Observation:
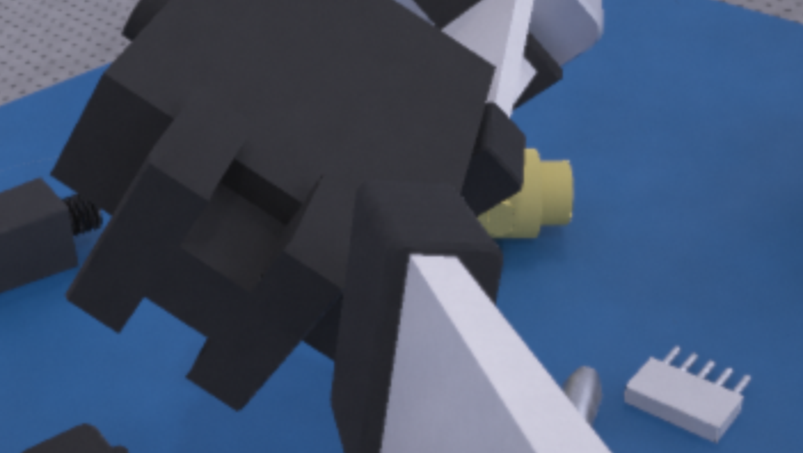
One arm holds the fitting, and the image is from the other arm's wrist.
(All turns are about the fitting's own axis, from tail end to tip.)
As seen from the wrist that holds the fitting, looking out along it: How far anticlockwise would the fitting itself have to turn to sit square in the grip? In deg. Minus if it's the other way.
16
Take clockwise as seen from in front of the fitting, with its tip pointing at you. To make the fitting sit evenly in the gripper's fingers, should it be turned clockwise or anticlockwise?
Clockwise
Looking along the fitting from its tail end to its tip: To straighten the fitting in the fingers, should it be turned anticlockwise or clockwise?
Anticlockwise
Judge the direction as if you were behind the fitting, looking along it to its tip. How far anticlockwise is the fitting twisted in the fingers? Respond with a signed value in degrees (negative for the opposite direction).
-16
